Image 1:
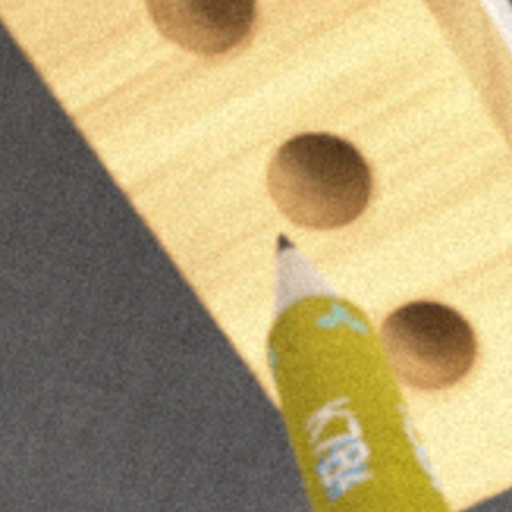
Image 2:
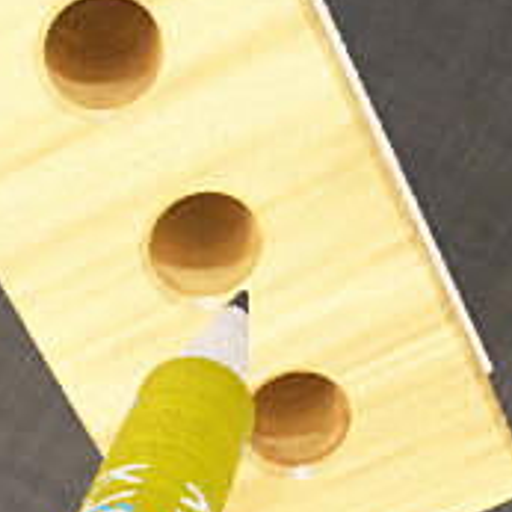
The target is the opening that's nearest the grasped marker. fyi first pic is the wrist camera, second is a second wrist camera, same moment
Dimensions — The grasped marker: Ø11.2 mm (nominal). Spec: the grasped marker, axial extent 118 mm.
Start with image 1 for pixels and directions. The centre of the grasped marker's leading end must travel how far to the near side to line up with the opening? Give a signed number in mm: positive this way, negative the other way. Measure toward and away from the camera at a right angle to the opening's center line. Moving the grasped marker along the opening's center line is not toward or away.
1.5
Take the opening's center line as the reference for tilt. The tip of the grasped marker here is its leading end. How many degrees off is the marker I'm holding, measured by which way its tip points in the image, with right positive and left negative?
-14.7°
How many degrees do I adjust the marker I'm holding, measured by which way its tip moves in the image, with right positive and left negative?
14.7°
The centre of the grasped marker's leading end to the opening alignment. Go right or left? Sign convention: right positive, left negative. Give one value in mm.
2.3
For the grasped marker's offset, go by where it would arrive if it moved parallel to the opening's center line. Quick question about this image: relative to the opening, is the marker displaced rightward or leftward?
It's displaced leftward.
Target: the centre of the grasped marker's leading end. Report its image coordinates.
[281, 237]
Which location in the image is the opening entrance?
[318, 185]
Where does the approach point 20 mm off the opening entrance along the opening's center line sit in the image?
[298, 258]
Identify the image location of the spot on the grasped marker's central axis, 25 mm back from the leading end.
[318, 337]
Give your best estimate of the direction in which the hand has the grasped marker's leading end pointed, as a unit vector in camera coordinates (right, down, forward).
[-0.27, -0.53, 0.80]
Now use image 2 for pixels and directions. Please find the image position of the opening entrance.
[206, 249]
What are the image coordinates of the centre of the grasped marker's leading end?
[243, 294]
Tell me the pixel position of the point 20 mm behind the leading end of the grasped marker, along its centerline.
[208, 379]
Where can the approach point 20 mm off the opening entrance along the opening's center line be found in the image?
[223, 331]
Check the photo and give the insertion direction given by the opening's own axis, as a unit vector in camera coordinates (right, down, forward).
[0.00, -0.56, 0.83]
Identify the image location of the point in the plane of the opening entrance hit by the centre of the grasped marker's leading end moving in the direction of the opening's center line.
[231, 243]
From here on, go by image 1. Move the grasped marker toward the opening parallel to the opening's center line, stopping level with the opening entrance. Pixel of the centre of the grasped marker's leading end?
[295, 191]
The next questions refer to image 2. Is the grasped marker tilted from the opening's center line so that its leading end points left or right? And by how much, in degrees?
14.7 degrees right
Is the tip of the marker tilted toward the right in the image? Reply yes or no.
yes
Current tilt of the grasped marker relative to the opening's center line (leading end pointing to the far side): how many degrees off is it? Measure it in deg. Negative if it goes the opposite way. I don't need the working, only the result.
4.5
